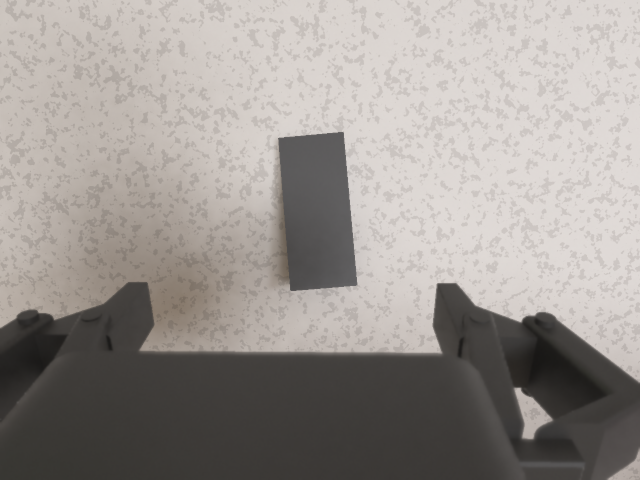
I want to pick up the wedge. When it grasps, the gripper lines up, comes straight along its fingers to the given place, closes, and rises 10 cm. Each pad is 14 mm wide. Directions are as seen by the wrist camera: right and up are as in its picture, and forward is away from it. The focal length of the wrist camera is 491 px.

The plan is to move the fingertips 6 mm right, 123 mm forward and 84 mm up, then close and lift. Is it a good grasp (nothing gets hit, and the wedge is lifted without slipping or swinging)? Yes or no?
No
